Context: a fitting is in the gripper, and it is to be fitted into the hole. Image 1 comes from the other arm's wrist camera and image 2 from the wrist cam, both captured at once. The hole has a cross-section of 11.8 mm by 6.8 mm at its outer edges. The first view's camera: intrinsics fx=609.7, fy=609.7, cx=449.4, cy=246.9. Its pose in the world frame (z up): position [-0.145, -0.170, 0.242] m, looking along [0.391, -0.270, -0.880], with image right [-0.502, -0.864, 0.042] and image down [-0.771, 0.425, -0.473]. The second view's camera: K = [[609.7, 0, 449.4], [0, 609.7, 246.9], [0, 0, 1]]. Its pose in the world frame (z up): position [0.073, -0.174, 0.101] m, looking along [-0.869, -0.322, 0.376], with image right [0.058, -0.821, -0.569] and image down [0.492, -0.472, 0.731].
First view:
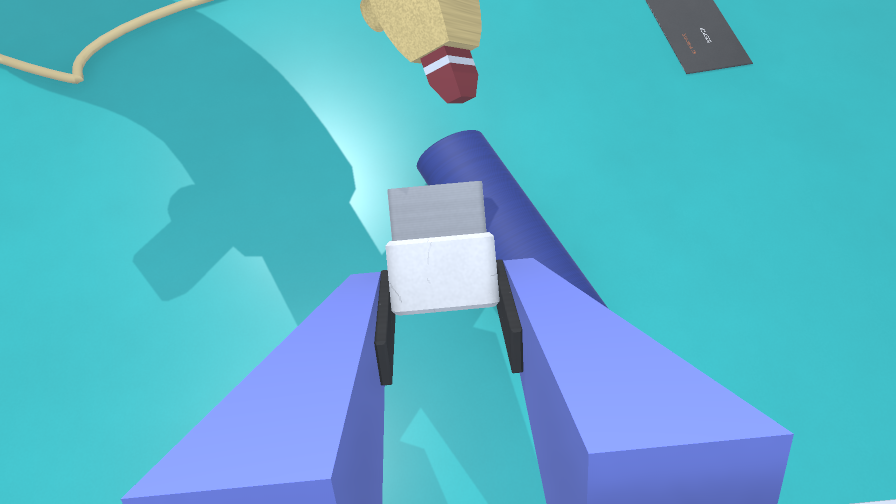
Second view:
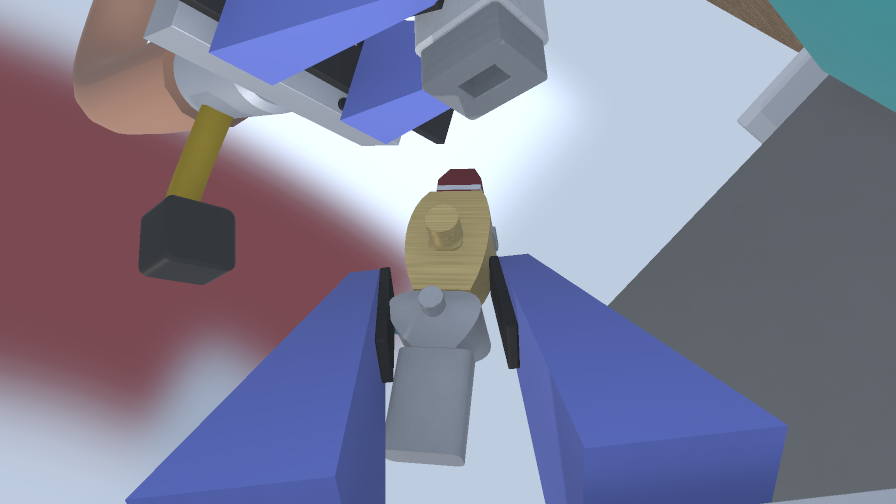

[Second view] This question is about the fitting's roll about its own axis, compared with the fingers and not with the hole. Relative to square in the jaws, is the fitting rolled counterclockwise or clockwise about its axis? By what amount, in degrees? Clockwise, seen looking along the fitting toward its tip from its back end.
Counterclockwise, 7°
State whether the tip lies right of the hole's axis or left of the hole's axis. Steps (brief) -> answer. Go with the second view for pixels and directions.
Tip at (463, 173), hole at (484, 82)
Gap along the axis ≈ 16.9 mm
Pushed straight in, it lands at (460, 119)
Its miss has a component of 26.4 px left
Scale that way ≈ 3.86 px/mm
Offset = 26.4 / 3.86 = 6.8 mm
=> Left
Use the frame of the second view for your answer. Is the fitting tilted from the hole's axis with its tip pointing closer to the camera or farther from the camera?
Farther
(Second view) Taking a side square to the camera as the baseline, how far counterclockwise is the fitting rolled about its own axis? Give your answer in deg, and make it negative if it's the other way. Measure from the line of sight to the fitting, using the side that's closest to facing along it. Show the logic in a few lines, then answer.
Across its tip, its midline runs from (451, 173) to (475, 173)
Square to the camera, that would run from (450, 171) to (475, 175)
So it's rolled about 14° counterclockwise
=> 14
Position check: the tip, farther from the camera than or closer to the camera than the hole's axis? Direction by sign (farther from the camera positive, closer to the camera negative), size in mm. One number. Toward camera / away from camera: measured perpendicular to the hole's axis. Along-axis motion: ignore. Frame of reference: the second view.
14.6
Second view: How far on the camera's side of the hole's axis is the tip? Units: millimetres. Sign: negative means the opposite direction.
-14.6
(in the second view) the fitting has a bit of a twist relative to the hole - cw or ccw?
cw
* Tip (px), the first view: (461, 100)
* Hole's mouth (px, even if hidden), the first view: (434, 188)
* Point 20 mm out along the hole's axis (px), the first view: (427, 102)
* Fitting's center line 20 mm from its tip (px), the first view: (429, 8)
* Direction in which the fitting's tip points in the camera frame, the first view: [0.33, 0.94, 0.03]
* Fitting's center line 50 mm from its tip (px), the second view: (438, 348)
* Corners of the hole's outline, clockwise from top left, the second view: (457, 87), (494, 65), (511, 78), (475, 99)
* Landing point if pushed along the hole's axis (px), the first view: (468, 181)
